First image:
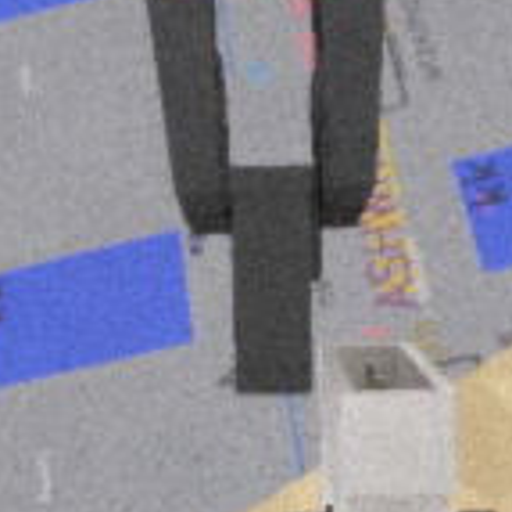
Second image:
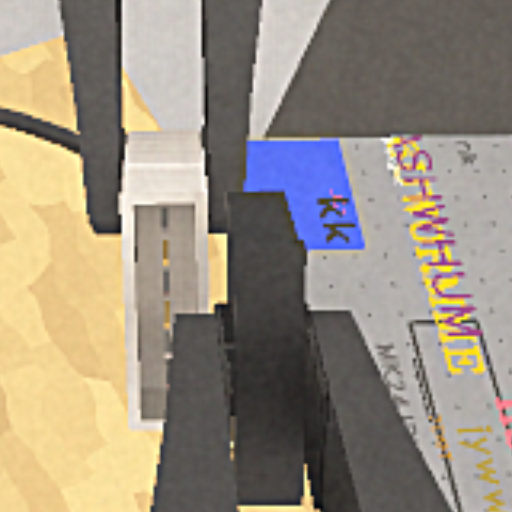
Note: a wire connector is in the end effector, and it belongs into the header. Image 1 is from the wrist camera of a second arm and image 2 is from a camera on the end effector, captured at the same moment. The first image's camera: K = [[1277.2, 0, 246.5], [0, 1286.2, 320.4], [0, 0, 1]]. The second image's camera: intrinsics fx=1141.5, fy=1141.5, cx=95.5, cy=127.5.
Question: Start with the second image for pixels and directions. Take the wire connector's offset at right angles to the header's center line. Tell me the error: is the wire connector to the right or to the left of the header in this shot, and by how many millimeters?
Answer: To the right, 10.7 millimeters

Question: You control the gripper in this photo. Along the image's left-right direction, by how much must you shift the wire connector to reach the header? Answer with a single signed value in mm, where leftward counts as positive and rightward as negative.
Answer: +10.7 mm

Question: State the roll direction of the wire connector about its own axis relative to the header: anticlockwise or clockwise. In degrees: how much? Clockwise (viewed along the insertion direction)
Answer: 0°

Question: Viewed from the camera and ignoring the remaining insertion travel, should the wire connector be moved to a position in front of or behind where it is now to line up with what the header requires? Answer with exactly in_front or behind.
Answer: behind

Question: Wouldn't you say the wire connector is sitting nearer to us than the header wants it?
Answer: Yes
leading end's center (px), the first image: (271,369)
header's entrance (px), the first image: (379,365)
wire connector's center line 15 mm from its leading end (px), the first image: (268,212)
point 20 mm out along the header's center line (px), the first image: (377,158)
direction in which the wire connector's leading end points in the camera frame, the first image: [0.02, 0.99, 0.12]
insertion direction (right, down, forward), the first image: [0.02, 0.99, 0.12]
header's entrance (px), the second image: (166,315)
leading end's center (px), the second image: (255,301)
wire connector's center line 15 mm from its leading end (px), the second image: (266,361)
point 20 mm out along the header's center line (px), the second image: (167,400)
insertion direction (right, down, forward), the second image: [0.05, -0.29, 0.96]
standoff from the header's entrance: 0.2 mm
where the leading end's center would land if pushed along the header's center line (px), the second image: (254,300)
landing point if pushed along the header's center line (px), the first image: (271,370)

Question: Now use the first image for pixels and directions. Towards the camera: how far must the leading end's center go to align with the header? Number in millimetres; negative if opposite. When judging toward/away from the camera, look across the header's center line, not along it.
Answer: -2.4

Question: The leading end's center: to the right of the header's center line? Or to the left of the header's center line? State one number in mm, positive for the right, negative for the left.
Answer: -10.5

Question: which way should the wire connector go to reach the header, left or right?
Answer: right
